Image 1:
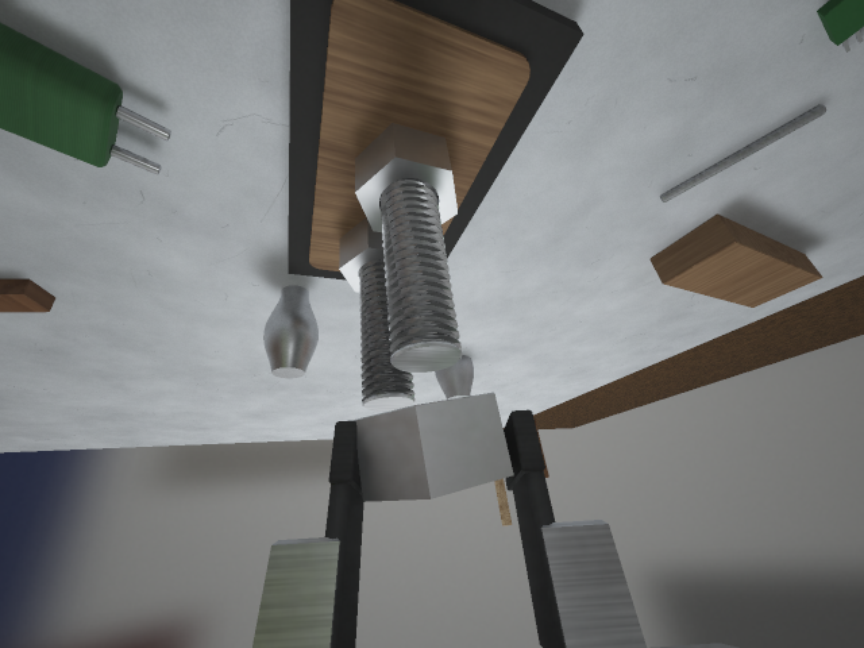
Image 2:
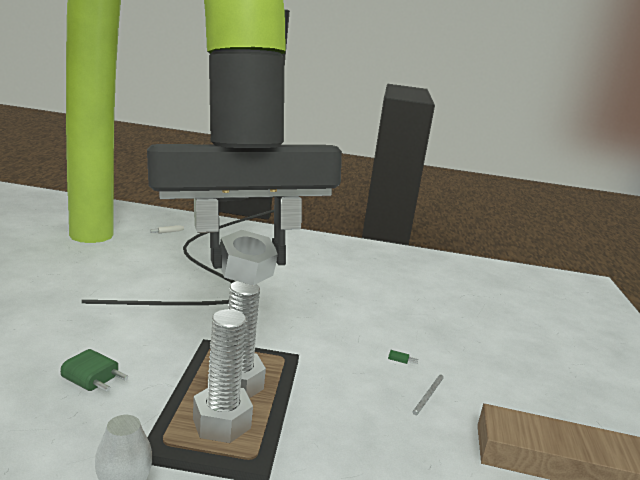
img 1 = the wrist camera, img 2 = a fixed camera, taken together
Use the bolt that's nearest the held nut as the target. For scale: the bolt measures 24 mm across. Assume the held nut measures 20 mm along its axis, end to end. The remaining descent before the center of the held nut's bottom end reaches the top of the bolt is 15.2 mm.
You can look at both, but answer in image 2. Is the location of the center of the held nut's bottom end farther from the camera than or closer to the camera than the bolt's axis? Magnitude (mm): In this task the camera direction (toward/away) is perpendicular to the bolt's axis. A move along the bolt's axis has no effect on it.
1.2 mm farther
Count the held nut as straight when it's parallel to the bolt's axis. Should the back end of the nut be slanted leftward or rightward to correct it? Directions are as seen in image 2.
It should be slanted leftward.
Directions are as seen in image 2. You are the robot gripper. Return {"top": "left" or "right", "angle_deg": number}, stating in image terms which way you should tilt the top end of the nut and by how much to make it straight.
{"top": "left", "angle_deg": 6.1}
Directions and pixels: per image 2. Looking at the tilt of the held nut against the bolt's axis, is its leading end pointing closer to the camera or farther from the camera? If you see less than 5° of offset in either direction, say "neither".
Farther
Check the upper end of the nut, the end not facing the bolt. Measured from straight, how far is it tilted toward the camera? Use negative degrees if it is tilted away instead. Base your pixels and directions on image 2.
10.4°
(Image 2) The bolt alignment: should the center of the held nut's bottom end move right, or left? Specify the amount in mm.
1.2 mm right
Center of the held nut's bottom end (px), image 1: (428, 407)
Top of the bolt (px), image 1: (426, 360)
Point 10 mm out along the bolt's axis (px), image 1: (430, 390)
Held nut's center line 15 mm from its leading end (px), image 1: (438, 460)
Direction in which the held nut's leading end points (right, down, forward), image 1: [-0.18, -0.94, 0.28]
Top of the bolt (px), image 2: (245, 286)
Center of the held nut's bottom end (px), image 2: (245, 267)
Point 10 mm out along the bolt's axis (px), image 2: (246, 275)
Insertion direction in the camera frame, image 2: [-0.11, 0.92, 0.36]
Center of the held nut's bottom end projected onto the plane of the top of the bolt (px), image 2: (243, 286)
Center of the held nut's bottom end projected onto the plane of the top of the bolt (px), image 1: (423, 359)
